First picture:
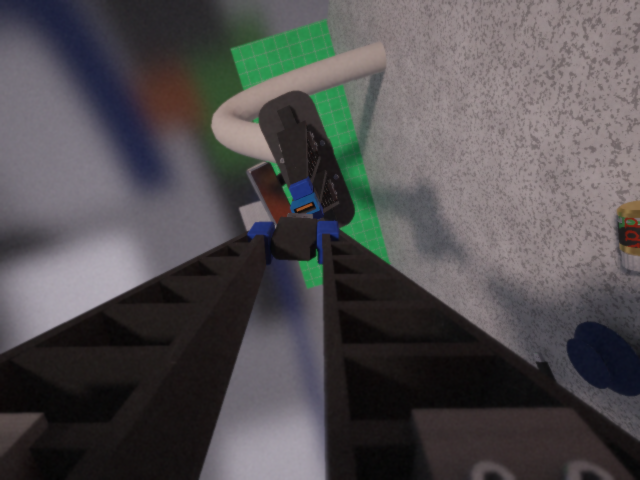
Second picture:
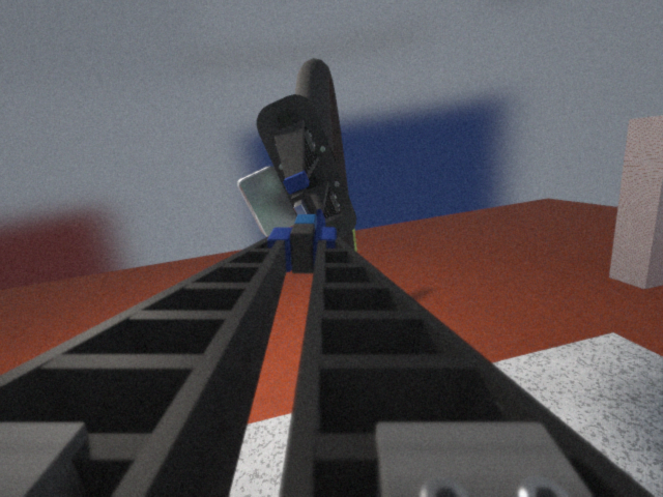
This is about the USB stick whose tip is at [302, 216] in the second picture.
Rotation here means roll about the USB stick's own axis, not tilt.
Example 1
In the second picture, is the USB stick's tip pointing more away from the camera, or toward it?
Toward
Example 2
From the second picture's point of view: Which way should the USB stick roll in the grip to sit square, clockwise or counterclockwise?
Clockwise
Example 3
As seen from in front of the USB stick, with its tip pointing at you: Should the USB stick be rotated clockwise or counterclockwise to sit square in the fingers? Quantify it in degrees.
4.1° clockwise
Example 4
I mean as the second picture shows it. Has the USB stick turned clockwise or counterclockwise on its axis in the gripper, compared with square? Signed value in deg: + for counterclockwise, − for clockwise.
4.1
